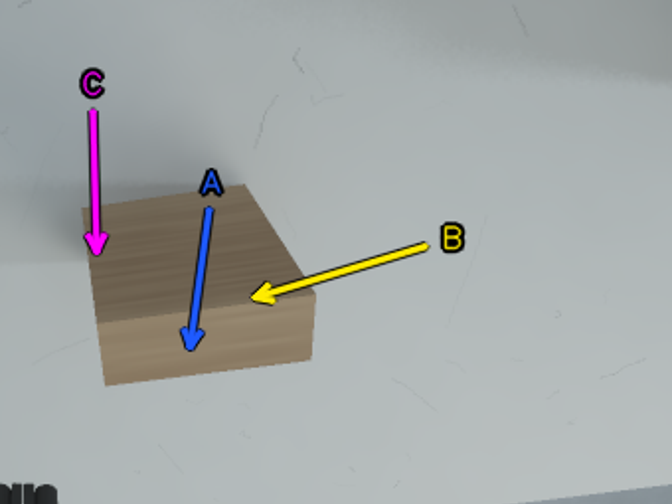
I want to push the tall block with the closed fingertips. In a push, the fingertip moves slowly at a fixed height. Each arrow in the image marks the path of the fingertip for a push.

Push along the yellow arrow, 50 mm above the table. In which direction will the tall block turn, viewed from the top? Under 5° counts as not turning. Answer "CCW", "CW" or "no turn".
CW
